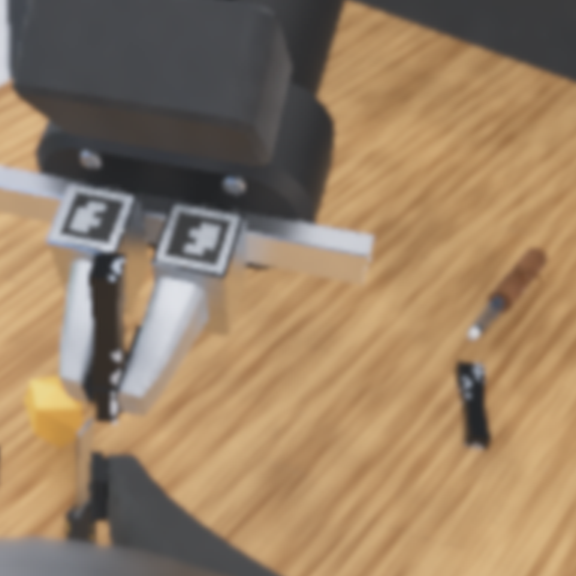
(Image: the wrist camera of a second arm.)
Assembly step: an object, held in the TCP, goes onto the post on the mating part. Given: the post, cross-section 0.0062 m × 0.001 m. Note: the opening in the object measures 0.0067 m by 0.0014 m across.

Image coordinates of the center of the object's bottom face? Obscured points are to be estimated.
[110, 406]

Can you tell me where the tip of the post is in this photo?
[85, 426]

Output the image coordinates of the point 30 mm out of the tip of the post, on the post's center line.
[88, 336]

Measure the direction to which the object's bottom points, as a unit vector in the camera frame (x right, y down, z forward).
[0.01, 0.74, 0.67]

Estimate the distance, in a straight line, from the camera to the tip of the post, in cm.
23.3 cm

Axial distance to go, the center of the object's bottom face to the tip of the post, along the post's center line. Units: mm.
11.1 mm

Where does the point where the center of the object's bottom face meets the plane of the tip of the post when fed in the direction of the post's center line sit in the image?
[108, 438]

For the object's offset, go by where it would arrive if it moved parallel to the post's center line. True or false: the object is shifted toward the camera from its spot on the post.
True

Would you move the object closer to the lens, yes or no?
No

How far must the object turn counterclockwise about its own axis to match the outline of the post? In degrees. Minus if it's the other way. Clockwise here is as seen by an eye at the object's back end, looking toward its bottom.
-21

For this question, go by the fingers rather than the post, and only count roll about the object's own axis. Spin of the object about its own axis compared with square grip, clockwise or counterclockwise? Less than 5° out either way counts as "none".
Counterclockwise

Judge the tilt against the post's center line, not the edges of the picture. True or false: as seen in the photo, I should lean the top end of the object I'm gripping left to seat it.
False

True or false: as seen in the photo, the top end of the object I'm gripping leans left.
True
